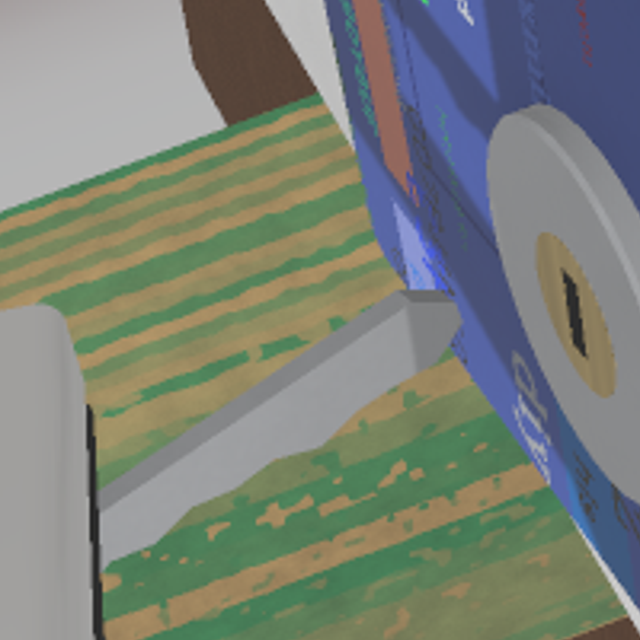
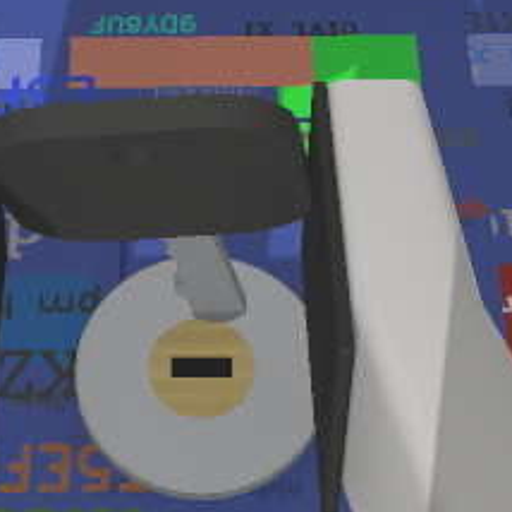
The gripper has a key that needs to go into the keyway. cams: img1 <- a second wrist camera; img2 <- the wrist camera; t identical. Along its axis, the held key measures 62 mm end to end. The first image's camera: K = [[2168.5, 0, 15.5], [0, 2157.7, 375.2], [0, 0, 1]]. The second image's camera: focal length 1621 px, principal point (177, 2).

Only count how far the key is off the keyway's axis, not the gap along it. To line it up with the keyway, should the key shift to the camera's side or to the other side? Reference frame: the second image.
the camera's side
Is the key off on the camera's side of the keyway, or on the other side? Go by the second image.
the other side
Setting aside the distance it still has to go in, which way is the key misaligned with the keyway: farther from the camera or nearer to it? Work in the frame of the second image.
Farther
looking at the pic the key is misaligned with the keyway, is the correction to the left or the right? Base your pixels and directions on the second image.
to the left
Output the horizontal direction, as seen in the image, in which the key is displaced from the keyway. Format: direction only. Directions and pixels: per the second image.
right
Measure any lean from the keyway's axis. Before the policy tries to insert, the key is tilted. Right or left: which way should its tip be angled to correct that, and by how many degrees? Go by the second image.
Left, 8 degrees
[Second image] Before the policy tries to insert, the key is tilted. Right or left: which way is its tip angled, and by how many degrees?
Right, 8 degrees
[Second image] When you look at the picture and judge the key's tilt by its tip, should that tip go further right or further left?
The tip should go further left.
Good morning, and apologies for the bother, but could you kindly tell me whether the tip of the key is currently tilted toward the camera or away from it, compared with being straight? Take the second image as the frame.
Away
